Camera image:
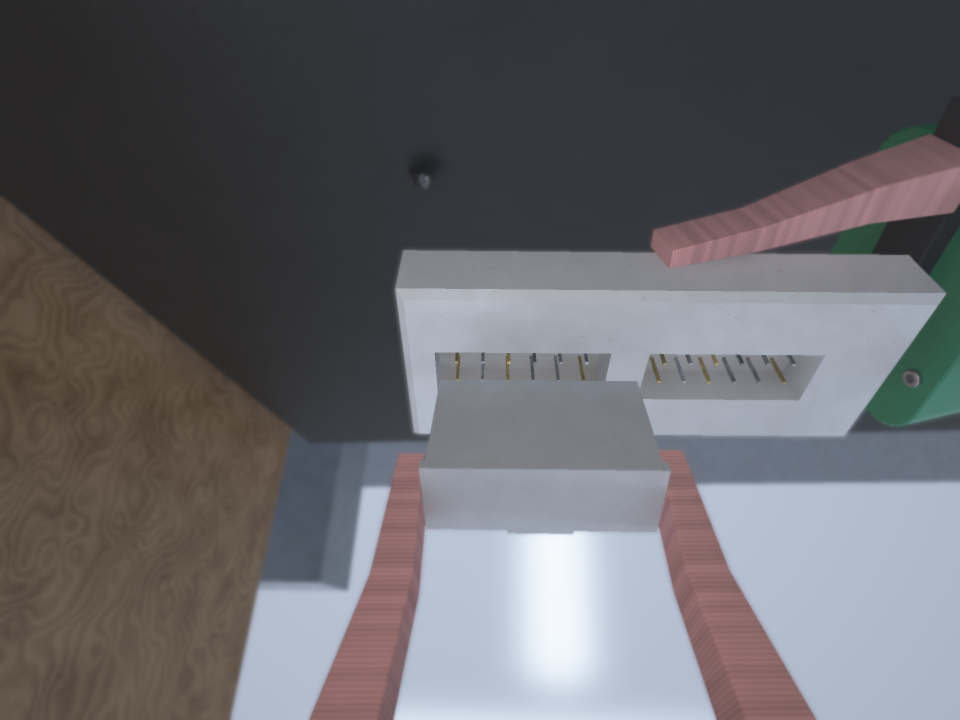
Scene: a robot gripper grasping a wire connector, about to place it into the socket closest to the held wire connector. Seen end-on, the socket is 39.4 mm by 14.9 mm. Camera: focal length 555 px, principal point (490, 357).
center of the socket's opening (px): (521, 376)
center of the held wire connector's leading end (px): (536, 408)
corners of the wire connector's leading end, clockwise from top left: (440, 379), (636, 380), (628, 435), (444, 434)
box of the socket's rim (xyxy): [434, 352, 611, 398]
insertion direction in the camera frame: [0.00, -0.69, 0.73]
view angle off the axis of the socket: 45°
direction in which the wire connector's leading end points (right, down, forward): [0.03, -0.55, 0.83]
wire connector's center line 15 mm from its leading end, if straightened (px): (541, 469)
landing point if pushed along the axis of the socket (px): (532, 359)

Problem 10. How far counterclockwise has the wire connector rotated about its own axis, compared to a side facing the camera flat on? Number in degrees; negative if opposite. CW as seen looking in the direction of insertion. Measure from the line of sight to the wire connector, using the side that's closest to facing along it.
-4

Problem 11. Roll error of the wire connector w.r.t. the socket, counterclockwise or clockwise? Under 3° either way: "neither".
neither

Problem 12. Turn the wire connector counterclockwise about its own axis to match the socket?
no

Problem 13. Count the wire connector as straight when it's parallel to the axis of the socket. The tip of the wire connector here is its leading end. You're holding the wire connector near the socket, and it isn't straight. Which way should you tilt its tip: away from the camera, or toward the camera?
toward

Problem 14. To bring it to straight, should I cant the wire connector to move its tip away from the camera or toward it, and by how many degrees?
Tip toward the camera, 10°

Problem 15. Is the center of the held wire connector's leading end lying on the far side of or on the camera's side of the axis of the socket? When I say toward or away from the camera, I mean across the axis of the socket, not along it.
camera's side

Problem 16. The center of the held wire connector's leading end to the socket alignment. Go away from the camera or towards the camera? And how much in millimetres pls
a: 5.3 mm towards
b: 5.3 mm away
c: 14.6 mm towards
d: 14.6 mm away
b

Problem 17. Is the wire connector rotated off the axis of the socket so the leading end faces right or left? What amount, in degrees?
1° right

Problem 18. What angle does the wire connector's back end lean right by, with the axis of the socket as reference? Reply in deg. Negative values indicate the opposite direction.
-1
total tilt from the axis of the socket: 10°
